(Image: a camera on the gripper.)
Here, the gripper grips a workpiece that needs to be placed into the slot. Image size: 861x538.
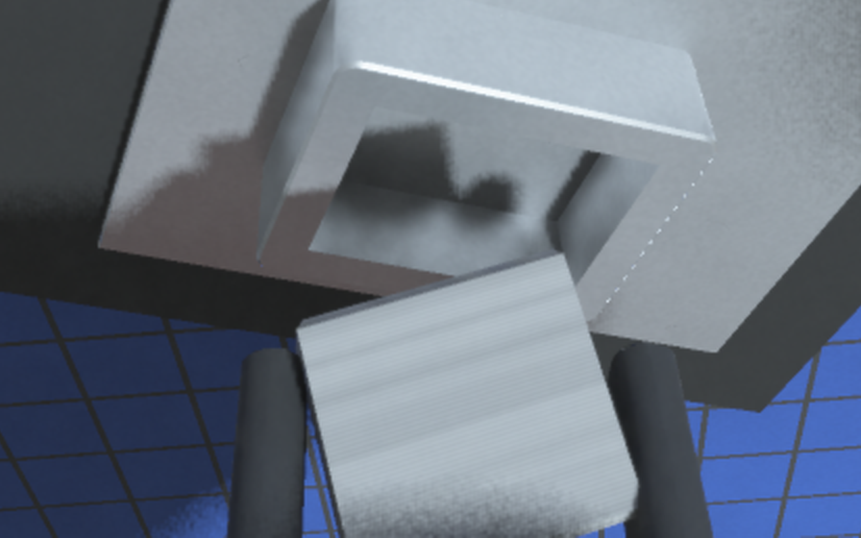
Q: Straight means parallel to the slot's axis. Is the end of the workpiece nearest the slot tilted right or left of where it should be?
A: left

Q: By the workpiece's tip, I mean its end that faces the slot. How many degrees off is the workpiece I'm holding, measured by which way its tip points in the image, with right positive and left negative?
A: -12°

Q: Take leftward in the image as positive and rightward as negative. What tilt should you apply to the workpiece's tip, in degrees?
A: -12°

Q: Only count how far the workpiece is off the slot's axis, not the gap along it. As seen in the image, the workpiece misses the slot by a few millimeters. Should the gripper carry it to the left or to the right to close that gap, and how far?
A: To the right, 6 mm

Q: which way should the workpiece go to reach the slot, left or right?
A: right

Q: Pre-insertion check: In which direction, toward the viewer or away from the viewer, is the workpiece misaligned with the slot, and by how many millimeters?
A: Toward the viewer, 4 mm

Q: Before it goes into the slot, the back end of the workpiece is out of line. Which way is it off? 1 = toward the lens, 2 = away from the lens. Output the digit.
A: 2

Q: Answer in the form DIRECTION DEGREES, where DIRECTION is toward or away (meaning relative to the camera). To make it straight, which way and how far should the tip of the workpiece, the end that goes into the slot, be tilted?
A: away 29

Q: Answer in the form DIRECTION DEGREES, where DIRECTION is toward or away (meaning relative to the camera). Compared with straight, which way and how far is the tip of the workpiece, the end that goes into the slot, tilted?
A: toward 29
